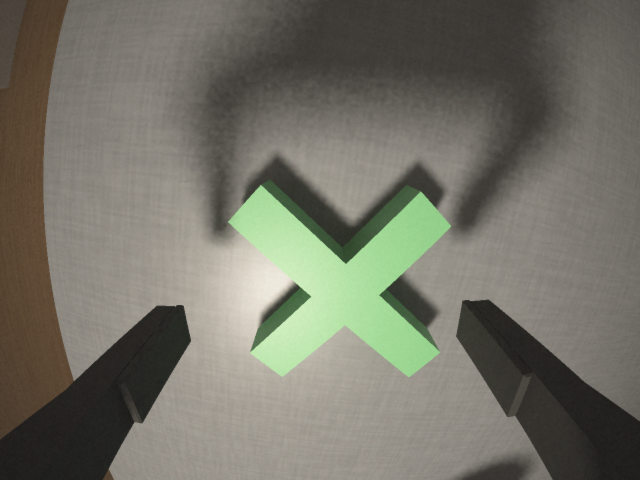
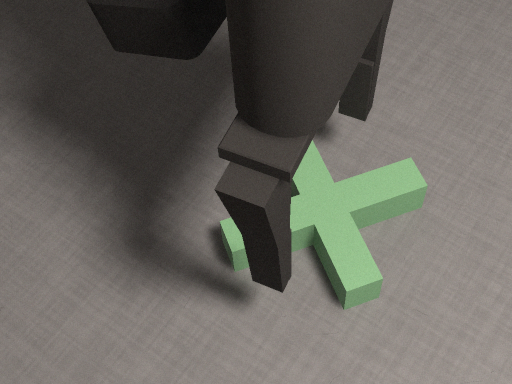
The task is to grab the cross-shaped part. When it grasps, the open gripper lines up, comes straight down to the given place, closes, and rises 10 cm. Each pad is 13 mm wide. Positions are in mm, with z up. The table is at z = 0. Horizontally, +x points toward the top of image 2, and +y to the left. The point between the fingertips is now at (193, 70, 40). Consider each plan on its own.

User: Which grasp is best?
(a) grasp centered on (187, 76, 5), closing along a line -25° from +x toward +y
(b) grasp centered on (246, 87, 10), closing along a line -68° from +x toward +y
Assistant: (a)

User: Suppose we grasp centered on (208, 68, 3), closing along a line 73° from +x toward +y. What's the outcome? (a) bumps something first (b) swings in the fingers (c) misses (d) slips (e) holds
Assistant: e

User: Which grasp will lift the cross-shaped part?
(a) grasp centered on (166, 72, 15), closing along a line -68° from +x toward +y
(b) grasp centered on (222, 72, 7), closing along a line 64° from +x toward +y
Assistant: (a)

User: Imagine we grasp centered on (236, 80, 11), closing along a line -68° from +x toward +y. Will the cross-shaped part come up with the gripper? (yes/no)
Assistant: yes

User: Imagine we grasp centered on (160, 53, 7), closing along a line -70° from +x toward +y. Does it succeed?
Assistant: Yes.
